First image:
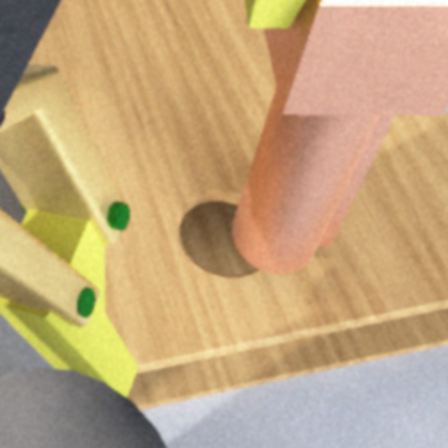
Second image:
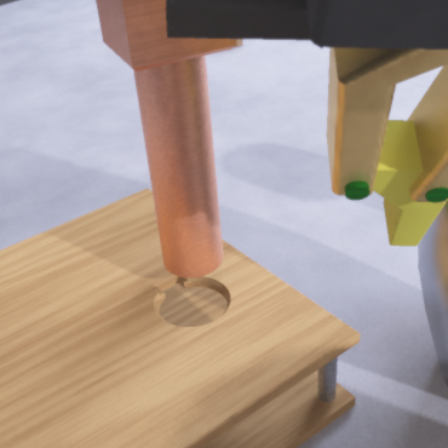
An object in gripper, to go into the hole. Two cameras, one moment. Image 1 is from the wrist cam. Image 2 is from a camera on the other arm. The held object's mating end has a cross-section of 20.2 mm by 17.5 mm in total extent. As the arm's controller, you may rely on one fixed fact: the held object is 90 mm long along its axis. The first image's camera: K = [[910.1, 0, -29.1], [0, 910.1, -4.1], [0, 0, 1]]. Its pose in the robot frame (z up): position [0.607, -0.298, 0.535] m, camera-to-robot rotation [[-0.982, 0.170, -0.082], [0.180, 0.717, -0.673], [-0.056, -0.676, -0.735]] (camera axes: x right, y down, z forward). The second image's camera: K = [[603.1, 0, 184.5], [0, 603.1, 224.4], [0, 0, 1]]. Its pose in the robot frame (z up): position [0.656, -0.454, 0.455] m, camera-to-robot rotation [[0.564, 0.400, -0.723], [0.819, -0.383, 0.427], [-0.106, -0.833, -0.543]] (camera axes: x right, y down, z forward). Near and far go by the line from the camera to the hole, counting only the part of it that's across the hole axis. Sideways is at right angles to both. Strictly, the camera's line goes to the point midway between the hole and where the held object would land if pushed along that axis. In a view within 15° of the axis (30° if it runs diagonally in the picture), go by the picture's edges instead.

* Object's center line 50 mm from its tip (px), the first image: [326, 101]
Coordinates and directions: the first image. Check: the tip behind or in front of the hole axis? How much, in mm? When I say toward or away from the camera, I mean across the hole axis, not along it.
In front, 0.6 mm
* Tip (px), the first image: [272, 237]
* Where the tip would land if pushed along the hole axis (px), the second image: [195, 278]
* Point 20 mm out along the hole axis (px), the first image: [238, 185]
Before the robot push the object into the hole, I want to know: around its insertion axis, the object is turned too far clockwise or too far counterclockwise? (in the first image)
Too far clockwise
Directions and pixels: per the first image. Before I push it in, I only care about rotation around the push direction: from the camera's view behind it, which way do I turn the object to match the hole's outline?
Counterclockwise
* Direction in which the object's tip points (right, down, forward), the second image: [0.11, 0.83, 0.54]
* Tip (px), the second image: [193, 260]
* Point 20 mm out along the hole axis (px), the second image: [184, 242]
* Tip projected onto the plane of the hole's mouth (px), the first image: [267, 252]
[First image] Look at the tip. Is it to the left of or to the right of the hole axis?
Right
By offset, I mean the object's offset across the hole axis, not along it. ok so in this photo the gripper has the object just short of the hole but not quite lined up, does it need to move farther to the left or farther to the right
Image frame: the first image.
farther to the left
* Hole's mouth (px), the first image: [224, 232]
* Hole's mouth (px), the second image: [192, 300]
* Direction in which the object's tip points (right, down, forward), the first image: [0.06, 0.68, 0.73]
